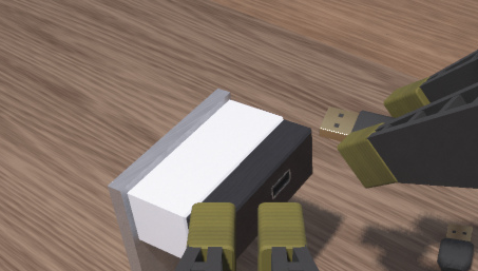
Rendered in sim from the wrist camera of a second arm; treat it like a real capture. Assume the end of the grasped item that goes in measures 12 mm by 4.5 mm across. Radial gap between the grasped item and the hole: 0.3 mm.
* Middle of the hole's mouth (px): x=281, y=183
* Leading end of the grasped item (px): x=324, y=121
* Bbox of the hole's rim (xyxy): [272, 170, 289, 197]
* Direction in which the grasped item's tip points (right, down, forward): [-0.93, -0.28, 0.25]
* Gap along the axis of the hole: 14 mm
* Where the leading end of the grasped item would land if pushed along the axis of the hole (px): x=292, y=110
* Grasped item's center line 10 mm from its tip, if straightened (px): x=347, y=128
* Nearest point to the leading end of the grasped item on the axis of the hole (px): x=311, y=195

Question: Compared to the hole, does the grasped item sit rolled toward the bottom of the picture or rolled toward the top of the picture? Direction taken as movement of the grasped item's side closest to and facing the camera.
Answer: Down

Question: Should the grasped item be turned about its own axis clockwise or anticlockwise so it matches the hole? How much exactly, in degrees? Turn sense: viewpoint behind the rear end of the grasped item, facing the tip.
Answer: Clockwise, 8°

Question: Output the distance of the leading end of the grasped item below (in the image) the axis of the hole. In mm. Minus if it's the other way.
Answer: -28

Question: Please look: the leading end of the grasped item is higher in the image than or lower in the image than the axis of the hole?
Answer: Higher

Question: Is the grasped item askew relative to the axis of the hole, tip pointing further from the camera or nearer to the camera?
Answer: Nearer

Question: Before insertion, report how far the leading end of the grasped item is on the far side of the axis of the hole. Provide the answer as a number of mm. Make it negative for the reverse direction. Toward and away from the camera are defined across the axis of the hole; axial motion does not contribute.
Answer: -13
